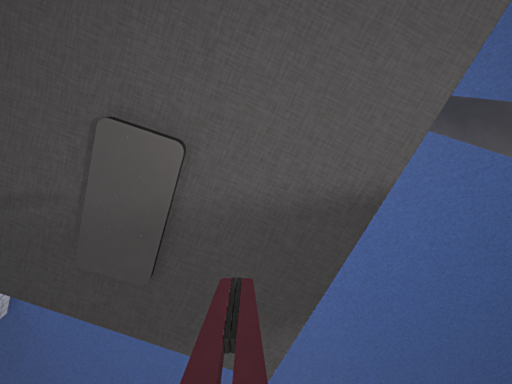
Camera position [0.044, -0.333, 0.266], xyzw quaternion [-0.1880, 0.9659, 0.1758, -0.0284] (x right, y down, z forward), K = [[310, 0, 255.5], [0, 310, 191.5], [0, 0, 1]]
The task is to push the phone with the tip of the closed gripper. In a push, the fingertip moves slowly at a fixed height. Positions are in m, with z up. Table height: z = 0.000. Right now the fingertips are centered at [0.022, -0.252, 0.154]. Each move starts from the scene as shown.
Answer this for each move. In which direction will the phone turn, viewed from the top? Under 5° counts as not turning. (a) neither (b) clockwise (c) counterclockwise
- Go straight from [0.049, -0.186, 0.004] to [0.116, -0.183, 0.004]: a
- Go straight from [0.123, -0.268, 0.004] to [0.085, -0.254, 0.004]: b
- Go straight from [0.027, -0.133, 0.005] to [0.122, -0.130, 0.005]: b
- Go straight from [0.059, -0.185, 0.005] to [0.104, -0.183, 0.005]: a
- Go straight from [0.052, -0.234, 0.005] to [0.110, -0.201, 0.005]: c
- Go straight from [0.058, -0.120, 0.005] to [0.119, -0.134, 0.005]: b
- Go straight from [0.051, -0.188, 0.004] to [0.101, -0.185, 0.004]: a
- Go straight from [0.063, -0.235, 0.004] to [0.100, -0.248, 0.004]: c
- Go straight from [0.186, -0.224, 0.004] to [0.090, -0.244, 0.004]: b
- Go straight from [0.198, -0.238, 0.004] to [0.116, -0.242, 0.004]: b
